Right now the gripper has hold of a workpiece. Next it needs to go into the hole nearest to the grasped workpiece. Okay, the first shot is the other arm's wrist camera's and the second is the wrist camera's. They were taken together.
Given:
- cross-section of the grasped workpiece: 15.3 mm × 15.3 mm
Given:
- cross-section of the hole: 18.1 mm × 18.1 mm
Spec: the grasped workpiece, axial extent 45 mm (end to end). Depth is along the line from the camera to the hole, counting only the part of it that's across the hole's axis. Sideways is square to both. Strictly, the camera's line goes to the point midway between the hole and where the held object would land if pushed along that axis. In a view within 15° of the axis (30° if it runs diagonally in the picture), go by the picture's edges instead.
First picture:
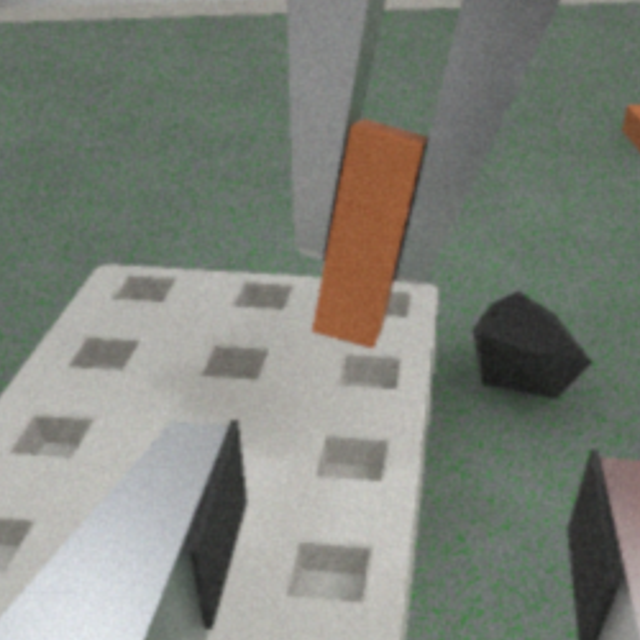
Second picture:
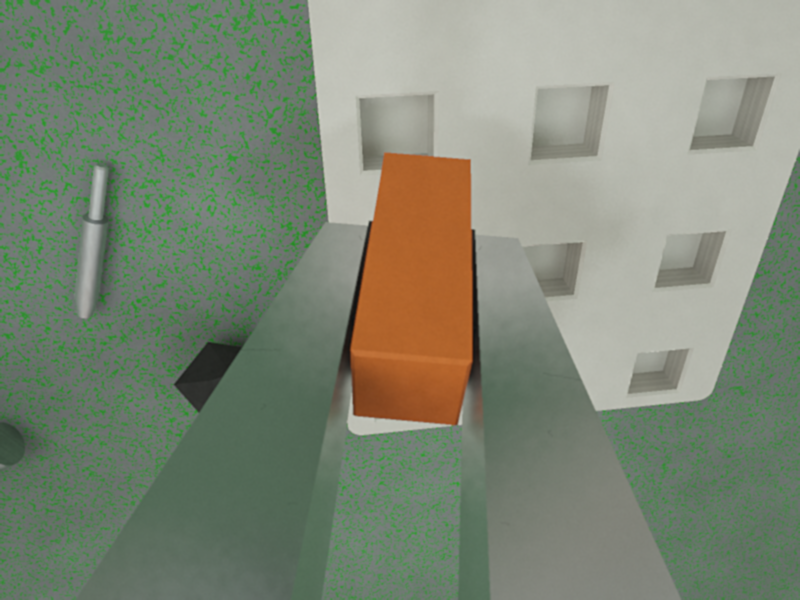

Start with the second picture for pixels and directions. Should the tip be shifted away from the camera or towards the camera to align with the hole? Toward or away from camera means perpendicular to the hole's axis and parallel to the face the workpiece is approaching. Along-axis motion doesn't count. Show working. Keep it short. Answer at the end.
The second picture: tip at (424, 189), hole at (398, 134)
The first picture: tip at (347, 332), hole at (352, 455)
Let g be the gap along the axis, d the offset away from the second picture's camera, and s the offset to the right in the second picture
s ≈ 1.1 mm
In the second picture it looks 10.9 mm out along the axis: 0.33 g + 0.94 d - 0.01 s = 10.9
In the first picture it looks 29.9 mm out along the axis: 0.78 g + 0.62 d - 0.12 s = 29.9
Solving: g = 40.6 mm, d = -2.6 mm
So: away
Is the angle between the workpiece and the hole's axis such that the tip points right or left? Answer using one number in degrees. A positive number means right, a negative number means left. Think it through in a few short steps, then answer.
Tip at (424, 189)
30 mm back along its center line: (414, 308)
If it were straight, that would be at (457, 271)
The difference has a component of 53.7 px left
At about 6.79 px/mm, that's 53.7 / 6.79 = 7.9 mm
Its rear end leans asin(7.9 / 30) = 15° that way, so its tip points right
So: 15
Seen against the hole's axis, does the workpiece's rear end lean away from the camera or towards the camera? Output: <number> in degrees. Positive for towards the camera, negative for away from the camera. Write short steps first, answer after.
Tip at (424, 189)
30 mm back along its center line: (414, 308)
If it were straight, that would be at (457, 271)
The difference has a component of 25.3 px away from the camera
At about 5.62 px/mm, that's 25.3 / 5.62 = 4.5 mm
Its rear end leans asin(4.5 / 30) = 9° that way, so its tip points towards the camera
So: -9
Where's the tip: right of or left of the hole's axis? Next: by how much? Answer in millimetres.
right, 1.1 mm
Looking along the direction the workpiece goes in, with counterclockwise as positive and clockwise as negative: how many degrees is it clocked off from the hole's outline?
-3°
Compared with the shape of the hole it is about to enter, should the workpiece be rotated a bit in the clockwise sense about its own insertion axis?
No
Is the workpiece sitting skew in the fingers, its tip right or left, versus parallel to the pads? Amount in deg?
0°
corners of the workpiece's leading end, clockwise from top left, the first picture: (325, 316), (379, 331), (371, 349), (313, 332)
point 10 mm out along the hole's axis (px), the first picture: (351, 427)
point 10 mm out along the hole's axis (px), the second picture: (403, 148)
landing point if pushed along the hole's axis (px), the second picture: (398, 122)
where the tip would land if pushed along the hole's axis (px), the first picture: (350, 462)
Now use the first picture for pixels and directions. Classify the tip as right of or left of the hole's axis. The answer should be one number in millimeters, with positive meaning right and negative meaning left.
-0.5
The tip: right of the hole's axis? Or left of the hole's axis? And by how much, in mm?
left, 0.5 mm
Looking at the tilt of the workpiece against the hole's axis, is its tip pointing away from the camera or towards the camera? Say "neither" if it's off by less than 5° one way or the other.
towards
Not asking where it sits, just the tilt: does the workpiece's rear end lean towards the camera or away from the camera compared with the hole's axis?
away
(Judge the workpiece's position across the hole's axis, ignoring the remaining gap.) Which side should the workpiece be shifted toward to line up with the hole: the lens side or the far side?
the far side
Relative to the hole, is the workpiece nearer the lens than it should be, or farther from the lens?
Nearer
